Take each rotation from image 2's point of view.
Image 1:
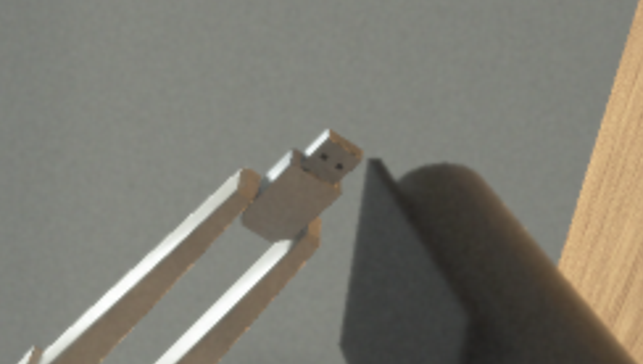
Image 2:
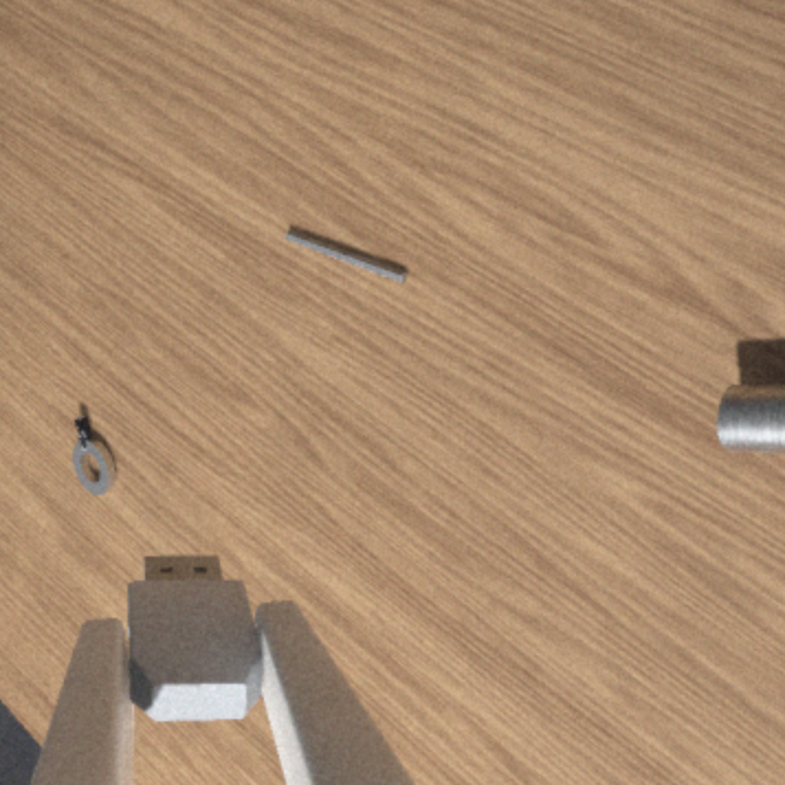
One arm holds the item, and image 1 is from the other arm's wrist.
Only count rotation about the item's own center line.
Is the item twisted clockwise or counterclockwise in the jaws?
clockwise
